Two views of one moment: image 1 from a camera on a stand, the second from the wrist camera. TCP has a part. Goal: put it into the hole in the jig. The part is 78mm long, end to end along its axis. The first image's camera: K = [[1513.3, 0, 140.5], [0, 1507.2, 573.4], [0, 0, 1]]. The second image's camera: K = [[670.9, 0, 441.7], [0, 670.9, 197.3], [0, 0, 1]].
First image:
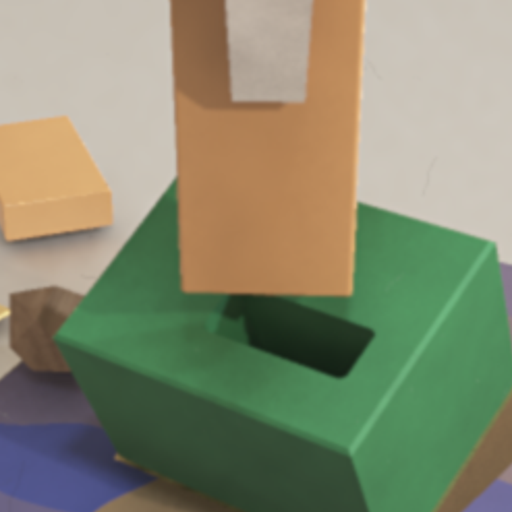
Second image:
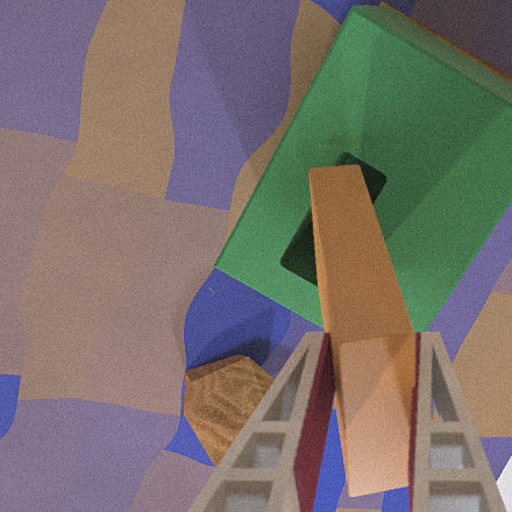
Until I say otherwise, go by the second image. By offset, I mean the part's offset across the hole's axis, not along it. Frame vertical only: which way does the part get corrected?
Toward the bottom

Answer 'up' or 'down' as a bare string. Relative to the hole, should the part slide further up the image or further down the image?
down

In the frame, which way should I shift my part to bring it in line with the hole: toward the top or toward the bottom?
bottom

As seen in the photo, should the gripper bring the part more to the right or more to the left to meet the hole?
It should bring it more to the left.

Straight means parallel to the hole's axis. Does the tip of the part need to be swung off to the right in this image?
Yes.

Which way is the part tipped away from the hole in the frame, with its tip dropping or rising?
rising

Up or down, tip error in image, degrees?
Up 12°

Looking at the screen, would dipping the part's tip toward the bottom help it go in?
Yes

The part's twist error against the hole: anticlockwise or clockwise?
The twist error is anticlockwise.

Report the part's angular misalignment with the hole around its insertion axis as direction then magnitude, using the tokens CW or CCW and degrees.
CCW 31

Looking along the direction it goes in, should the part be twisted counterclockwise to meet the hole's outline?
No.
